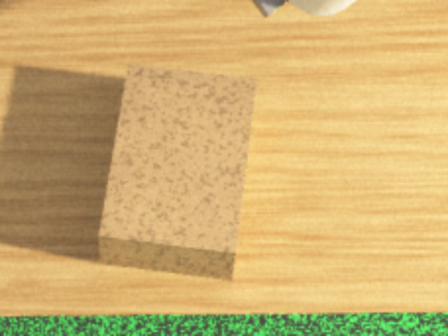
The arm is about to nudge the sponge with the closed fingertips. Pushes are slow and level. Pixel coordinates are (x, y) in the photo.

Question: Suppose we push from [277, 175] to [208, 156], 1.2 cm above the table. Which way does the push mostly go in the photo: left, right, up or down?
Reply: left

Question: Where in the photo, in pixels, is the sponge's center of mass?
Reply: [179, 170]

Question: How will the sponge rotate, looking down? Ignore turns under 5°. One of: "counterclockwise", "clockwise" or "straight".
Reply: counterclockwise
